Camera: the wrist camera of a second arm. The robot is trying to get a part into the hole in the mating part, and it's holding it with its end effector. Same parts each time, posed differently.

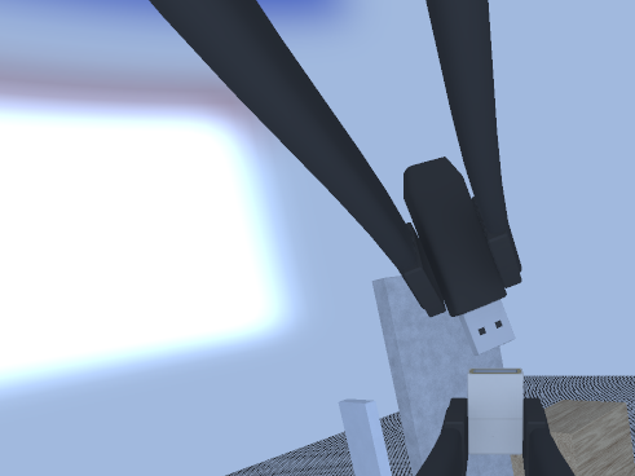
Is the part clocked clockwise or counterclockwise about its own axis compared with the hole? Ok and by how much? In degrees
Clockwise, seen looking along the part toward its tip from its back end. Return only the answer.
counterclockwise, 24 degrees

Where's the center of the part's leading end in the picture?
(494, 347)

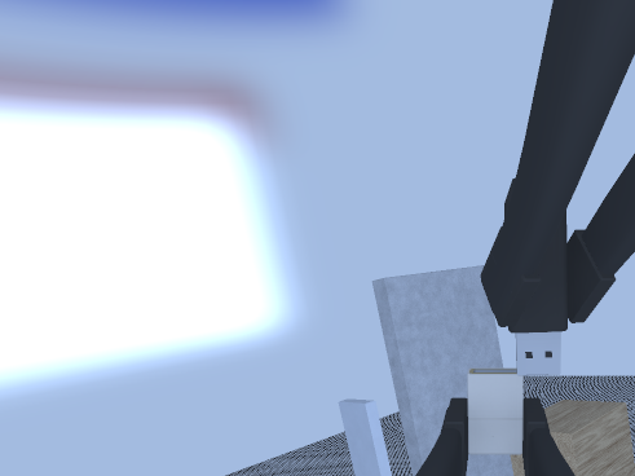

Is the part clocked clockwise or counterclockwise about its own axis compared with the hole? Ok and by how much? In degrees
clockwise, 1 degree

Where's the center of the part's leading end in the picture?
(538, 373)

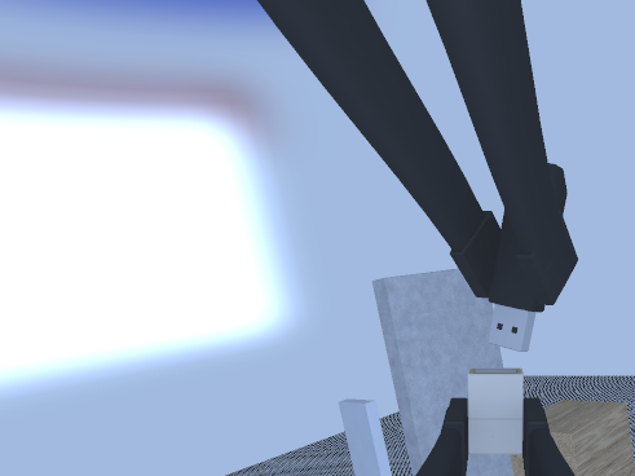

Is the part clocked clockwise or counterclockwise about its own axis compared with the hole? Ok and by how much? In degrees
clockwise, 36 degrees

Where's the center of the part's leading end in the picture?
(507, 347)

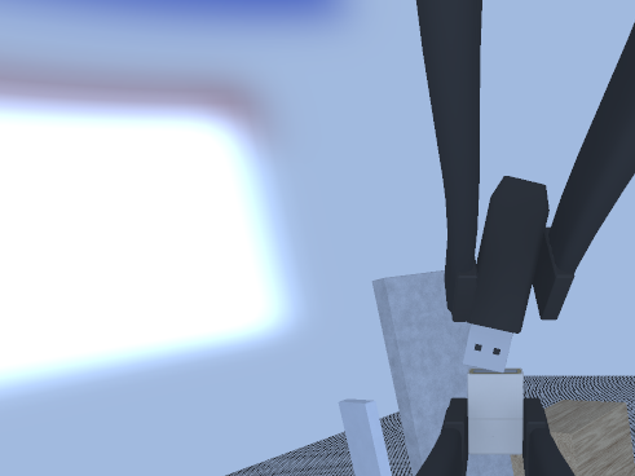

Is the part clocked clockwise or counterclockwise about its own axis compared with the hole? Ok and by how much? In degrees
counterclockwise, 1 degree

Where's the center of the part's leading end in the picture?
(483, 367)

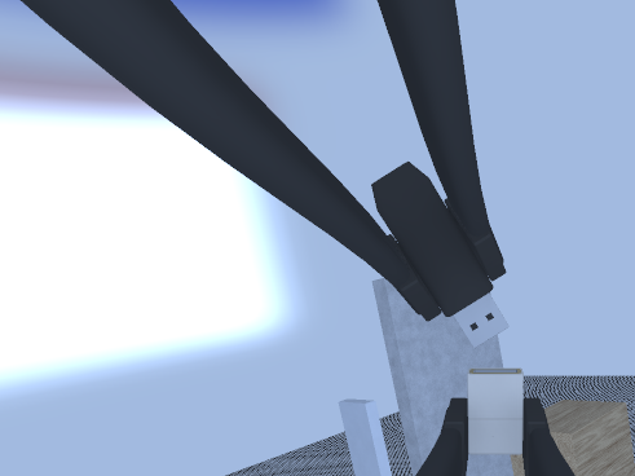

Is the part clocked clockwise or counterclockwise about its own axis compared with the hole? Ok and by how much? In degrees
counterclockwise, 7 degrees

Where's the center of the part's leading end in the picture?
(490, 336)

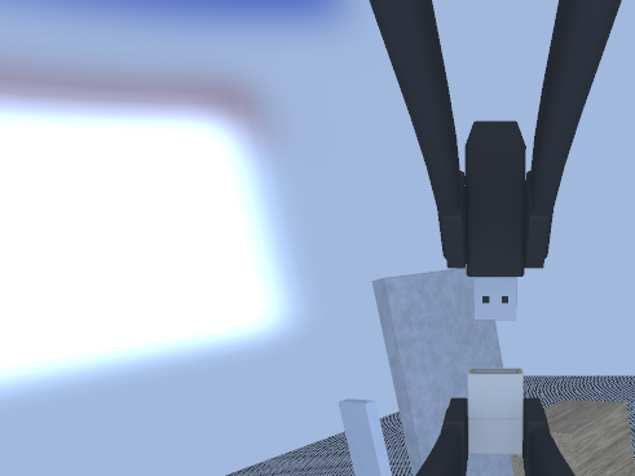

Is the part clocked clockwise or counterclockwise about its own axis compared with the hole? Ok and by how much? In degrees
0 degrees

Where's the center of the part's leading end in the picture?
(495, 319)

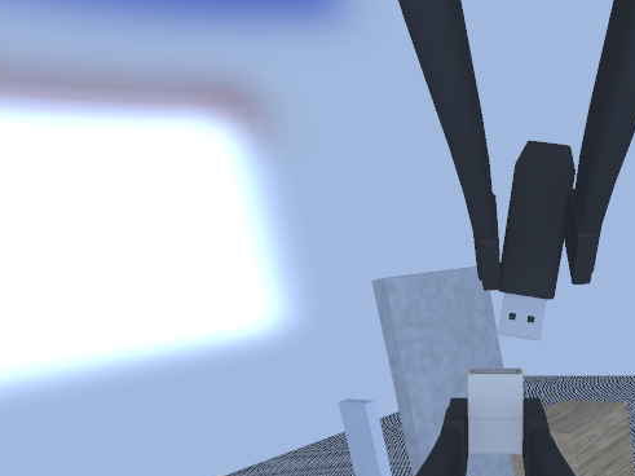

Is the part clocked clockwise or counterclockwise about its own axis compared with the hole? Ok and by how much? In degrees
clockwise, 7 degrees

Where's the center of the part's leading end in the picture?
(519, 336)
